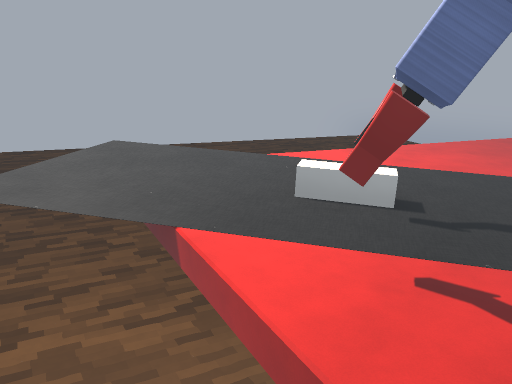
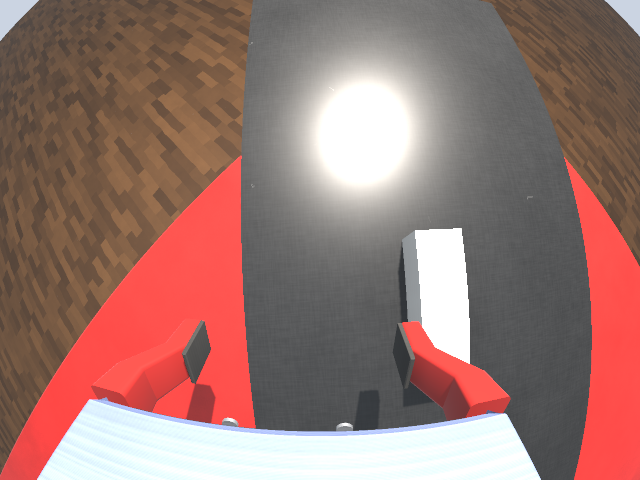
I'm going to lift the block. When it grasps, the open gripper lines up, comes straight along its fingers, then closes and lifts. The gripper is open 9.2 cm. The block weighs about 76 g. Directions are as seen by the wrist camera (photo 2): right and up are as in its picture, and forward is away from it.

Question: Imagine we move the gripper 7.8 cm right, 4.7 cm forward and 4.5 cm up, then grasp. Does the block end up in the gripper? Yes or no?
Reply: Yes

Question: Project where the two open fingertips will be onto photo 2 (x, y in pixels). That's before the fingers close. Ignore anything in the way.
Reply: (356, 243) and (487, 243)
